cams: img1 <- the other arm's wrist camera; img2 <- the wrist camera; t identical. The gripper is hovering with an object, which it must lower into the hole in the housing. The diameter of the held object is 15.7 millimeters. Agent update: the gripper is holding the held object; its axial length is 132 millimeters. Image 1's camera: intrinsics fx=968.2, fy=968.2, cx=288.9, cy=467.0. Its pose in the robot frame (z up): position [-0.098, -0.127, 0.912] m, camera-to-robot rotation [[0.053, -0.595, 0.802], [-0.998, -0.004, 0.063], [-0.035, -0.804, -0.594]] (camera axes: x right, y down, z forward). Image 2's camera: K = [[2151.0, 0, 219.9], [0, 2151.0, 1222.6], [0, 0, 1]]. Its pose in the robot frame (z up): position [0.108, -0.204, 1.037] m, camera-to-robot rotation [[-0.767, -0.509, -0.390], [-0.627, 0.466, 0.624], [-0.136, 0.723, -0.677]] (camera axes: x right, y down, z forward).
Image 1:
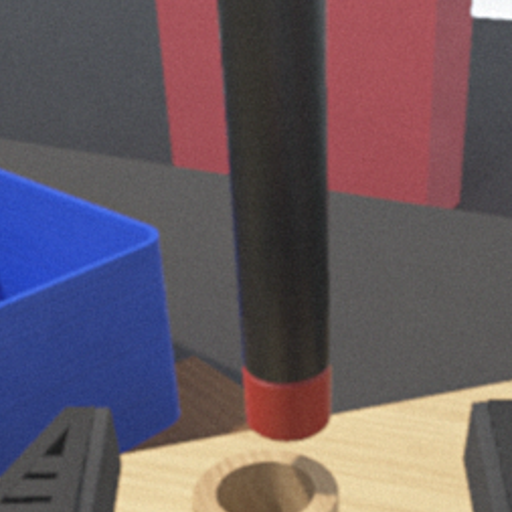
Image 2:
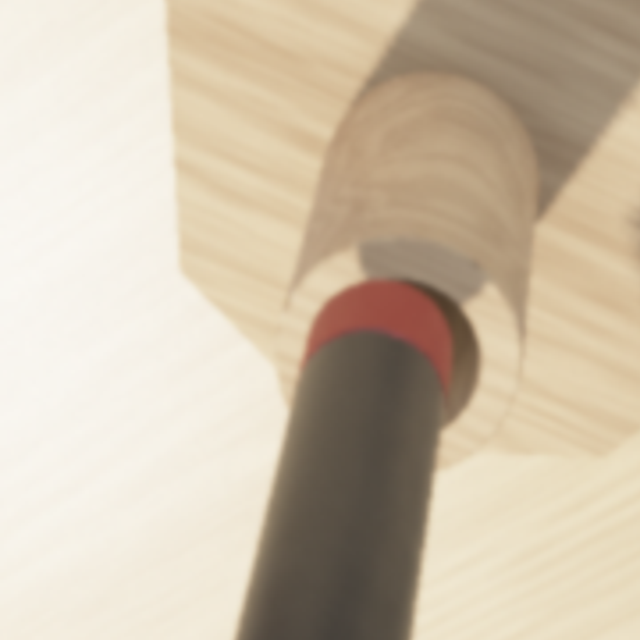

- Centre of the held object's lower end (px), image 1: [289, 421]
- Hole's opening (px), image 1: [265, 490]
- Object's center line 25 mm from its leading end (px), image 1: [283, 301]
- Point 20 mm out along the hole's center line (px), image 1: [259, 402]
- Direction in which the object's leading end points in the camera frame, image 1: [0.03, 0.80, 0.59]
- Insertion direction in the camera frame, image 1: [0.03, 0.80, 0.59]
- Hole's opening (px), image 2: [397, 363]
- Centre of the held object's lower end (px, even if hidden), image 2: [379, 348]
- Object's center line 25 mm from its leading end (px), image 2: [357, 461]
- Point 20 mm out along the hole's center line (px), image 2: [382, 447]
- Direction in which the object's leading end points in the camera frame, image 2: [0.14, -0.72, 0.68]
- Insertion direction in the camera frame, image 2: [0.14, -0.72, 0.68]
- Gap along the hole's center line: 12 mm
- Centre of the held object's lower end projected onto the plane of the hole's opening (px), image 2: [388, 299]
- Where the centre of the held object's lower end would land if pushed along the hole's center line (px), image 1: [291, 473]
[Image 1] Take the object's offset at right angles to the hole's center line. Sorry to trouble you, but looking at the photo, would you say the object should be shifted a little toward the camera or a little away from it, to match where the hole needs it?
toward
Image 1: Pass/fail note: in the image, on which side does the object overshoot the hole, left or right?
Right
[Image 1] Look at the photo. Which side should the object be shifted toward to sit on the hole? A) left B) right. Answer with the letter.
A
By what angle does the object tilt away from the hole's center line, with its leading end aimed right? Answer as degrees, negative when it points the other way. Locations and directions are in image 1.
0
